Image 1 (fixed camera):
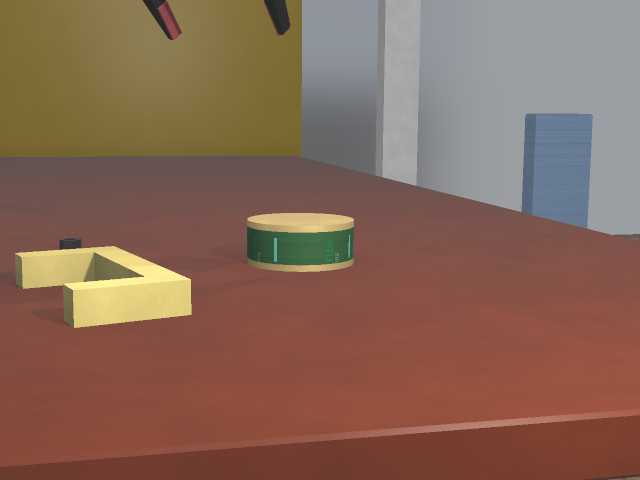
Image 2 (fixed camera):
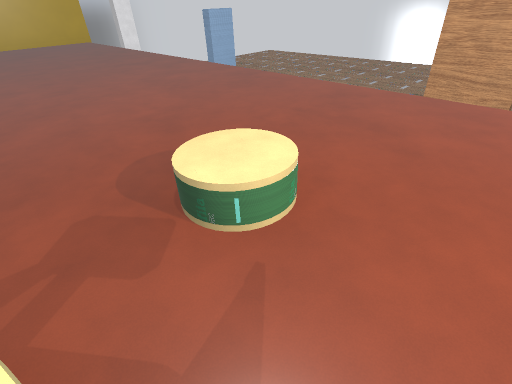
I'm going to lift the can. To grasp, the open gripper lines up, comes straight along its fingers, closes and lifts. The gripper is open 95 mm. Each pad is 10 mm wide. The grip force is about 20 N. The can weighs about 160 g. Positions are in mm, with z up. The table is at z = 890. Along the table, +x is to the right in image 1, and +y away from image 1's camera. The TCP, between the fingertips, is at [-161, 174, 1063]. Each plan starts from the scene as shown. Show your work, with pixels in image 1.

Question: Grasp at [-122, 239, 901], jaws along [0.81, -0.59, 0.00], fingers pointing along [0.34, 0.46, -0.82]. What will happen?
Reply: Open fingertips: [240, 245] and [336, 257]
Their height above the table: 11 mm
Way in: clear.
The fingers overlap it by 32 mm from their tips.
Width at the pads: 79 mm
Once gripped, the pads press on it about 25° from head-on.
Weight: about 160 g
Center of mass: [300, 240]
The pads can hold that.
Answer: It's held firmly, and lifts cleanly.

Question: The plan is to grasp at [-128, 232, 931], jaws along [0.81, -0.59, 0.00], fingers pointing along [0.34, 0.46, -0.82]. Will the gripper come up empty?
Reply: Open fingertips: [232, 209] and [328, 219]
Their height above the table: 41 mm
Way in: clear.
Between the pads: nothing. They close 4 mm short of it.
Answer: Yes.

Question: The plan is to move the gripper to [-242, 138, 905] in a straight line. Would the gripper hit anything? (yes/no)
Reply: Path of the gripper's tip: [227, 34] to [103, 267]
Height above the table: 173 mm to 15 mm
After 171 mm, a finger hits the U-shaped plastic part at [156, 266].
Answer: yes

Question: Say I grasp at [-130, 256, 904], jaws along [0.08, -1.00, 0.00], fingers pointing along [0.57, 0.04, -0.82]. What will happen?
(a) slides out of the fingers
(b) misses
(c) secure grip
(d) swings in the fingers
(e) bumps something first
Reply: Open fingertips: [275, 236] and [278, 254]
Their height above the table: 14 mm
Way in: clear.
The fingers overlap it by 30 mm from their tips.
Width at the pads: 78 mm
Once gripped, the pads press on it about 20° from head-on.
Weight: about 160 g
Center of mass: [300, 240]
The pads can hold that.
Answer: c

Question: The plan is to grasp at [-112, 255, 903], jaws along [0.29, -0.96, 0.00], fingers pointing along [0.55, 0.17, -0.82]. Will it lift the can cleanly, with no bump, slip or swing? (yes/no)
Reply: Open fingertips: [284, 237] and [316, 255]
Their height above the table: 13 mm
Way in: clear.
The fingers overlap it by 30 mm from their tips.
Width at the pads: 84 mm
Once gripped, the pads press on it head-on.
Weight: about 160 g
Center of mass: [300, 240]
The pads can hold that.
Answer: yes

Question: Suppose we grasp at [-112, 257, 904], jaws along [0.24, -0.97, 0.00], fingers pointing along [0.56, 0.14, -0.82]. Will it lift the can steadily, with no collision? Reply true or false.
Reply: Open fingertips: [287, 236] and [313, 254]
Their height above the table: 14 mm
Way in: clear.
The fingers overlap it by 30 mm from their tips.
Width at the pads: 84 mm
Once gripped, the pads press on it head-on.
Weight: about 160 g
Center of mass: [300, 240]
The pads can hold that.
Answer: true

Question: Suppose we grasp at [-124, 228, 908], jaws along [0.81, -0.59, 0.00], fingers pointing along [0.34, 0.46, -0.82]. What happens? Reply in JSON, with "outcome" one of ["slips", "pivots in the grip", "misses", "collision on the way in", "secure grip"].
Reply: Open fingertips: [237, 239] and [334, 250]
Their height above the table: 18 mm
Way in: clear.
The fingers overlap it by 21 mm from their tips.
They meet a corner or a slope.
That's too steep for friction to hold.
Answer: {"outcome": "slips"}

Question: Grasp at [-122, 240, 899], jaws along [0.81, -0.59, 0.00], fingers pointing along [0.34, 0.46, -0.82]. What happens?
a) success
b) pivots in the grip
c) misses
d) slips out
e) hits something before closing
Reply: Open fingertips: [240, 247] and [336, 259]
Their height above the table: 9 mm
Way in: clear.
The fingers overlap it by 35 mm from their tips.
Width at the pads: 79 mm
Once gripped, the pads press on it about 15° from head-on.
Weight: about 160 g
Center of mass: [300, 240]
The pads can hold that.
Answer: a
